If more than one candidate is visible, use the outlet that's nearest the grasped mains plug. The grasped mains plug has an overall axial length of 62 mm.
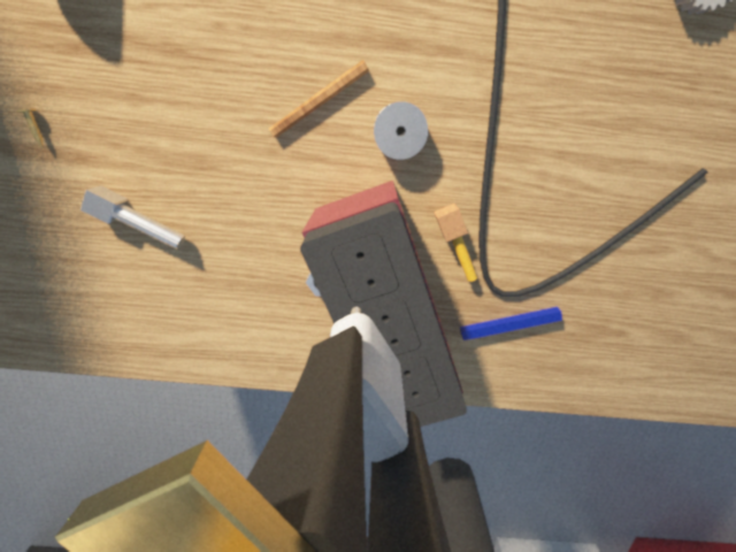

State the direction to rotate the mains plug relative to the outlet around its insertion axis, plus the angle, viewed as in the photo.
clockwise, 10°
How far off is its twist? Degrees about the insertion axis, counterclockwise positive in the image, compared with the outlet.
+10
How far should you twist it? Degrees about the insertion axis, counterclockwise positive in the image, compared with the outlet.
-10
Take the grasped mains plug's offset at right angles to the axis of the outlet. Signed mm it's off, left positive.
-1.8 mm
